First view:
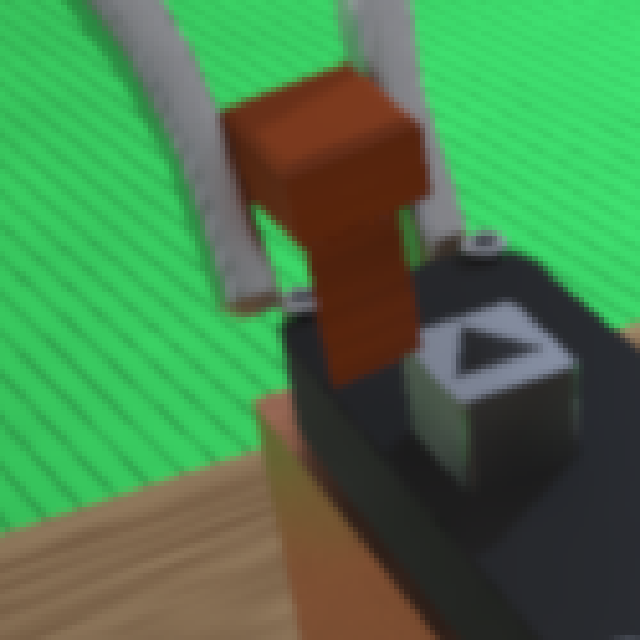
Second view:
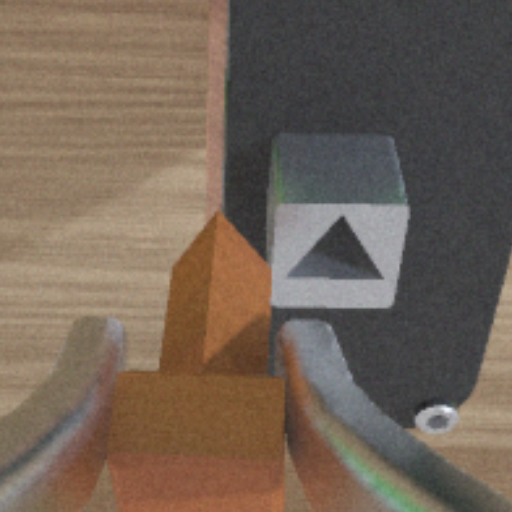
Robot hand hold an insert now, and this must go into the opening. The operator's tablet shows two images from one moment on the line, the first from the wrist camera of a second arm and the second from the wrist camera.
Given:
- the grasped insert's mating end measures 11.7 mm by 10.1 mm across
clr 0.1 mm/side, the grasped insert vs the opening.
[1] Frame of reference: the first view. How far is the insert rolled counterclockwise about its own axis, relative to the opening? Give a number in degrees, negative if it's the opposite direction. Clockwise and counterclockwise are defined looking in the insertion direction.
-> 3
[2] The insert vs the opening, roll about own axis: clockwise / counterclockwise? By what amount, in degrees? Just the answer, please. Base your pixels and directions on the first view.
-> Counterclockwise, 3°
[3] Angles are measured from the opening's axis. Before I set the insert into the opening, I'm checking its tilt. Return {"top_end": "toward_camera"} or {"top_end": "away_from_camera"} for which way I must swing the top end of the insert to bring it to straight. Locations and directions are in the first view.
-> {"top_end": "away_from_camera"}
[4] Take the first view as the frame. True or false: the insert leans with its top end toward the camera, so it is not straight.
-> True
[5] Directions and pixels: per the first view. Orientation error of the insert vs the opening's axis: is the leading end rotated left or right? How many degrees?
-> Right, 2°
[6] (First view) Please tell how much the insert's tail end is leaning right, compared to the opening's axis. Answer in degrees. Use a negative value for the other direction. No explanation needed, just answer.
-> -2
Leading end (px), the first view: (364, 355)
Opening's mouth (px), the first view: (486, 350)
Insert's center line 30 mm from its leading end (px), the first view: (319, 125)
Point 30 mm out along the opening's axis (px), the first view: (463, 108)
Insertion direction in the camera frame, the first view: [0.06, 0.77, 0.63]
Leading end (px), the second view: (220, 247)
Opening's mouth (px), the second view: (336, 258)
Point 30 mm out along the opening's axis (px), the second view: (366, 480)
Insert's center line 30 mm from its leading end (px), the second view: (198, 492)
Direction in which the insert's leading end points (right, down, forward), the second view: [0.09, -0.68, 0.73]
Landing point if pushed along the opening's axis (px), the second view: (220, 234)
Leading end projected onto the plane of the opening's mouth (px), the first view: (367, 372)
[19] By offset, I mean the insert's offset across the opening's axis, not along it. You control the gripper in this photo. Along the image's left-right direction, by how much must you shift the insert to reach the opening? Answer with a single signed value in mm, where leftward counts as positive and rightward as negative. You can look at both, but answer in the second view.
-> -13 mm
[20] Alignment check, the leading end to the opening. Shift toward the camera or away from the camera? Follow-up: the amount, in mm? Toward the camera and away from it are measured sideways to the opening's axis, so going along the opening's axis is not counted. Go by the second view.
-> Away, 5 mm
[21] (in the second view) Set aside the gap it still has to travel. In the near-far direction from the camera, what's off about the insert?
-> It's too near the camera.
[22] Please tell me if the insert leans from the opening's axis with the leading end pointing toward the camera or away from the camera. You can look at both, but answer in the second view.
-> Toward
